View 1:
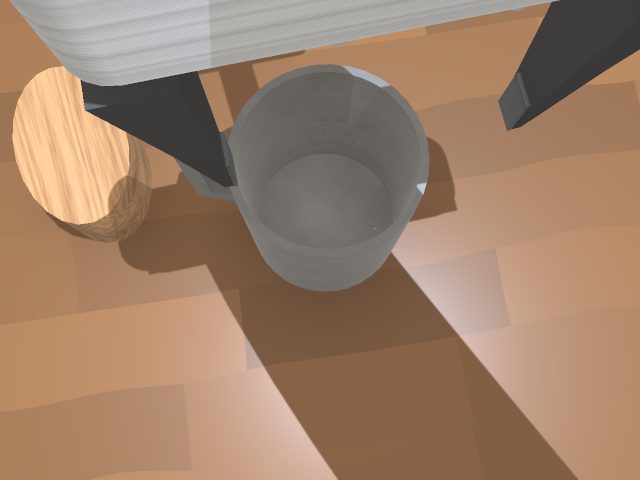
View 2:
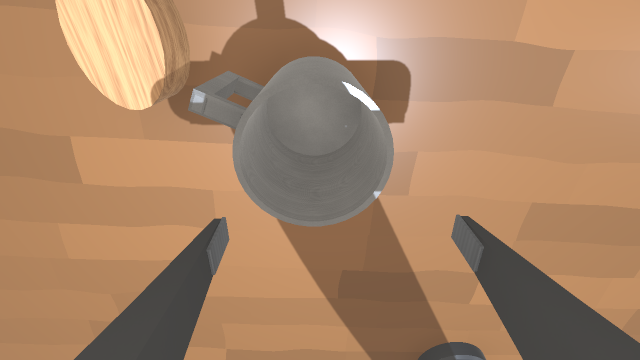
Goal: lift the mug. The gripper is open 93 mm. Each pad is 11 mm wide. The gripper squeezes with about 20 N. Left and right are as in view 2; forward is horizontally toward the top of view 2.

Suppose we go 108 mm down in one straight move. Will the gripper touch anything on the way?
Yes.
